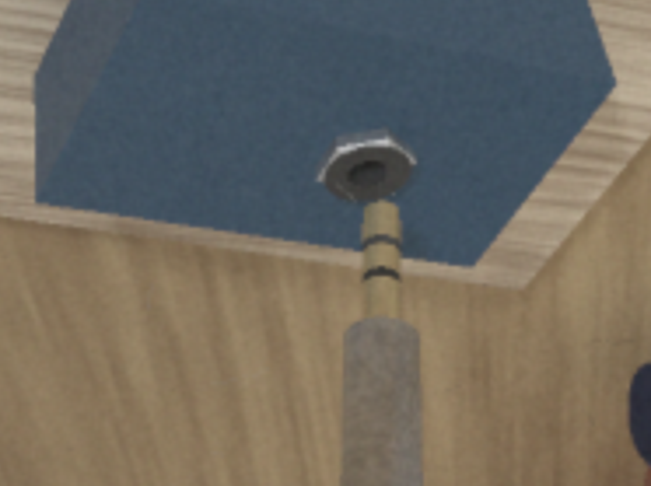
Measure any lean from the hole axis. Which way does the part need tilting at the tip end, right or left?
Left
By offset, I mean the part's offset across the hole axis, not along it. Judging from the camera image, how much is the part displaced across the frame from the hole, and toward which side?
0.7 mm toward the right
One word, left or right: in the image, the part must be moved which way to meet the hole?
left
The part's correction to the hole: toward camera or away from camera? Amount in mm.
Away from camera, 2.5 mm.
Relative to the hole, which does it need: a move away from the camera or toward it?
away
